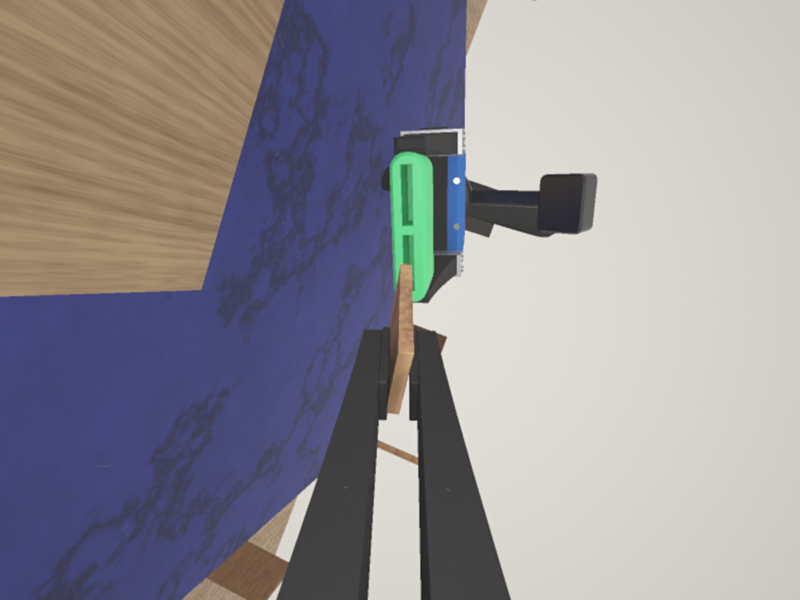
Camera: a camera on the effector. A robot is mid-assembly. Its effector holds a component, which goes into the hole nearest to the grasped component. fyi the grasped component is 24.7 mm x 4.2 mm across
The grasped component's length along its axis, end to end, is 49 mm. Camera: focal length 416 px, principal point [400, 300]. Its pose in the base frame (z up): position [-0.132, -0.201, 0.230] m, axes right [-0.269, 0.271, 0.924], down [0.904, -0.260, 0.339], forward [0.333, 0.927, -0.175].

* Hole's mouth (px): [408, 263]
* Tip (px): [400, 292]
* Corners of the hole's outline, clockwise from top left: [402, 235], [413, 235], [414, 291], [403, 290]
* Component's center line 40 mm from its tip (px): [399, 363]
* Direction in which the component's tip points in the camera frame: [0.01, -0.56, 0.83]
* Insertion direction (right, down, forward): [0.17, -0.30, 0.94]
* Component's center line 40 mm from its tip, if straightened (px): [377, 330]
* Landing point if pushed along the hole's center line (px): [411, 274]

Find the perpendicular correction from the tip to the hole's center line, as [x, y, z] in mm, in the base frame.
[-4.1, -0.3, -2.7]

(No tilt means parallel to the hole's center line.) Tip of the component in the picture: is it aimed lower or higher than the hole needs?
higher

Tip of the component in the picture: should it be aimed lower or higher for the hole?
lower

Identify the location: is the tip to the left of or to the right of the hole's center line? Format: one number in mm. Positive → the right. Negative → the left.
1.5

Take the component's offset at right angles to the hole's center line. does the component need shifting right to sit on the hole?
no

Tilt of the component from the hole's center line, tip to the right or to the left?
Left

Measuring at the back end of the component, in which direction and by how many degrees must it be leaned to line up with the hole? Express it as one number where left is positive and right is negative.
+9°

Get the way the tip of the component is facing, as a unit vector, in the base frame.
[-0.23, 0.92, -0.32]

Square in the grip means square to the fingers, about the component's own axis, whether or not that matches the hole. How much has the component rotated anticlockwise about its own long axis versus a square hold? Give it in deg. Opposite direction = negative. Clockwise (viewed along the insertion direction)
-8

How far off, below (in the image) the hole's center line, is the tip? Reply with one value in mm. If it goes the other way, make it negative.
4.7

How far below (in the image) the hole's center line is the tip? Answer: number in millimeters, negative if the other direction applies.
4.7

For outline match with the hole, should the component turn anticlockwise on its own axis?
Yes
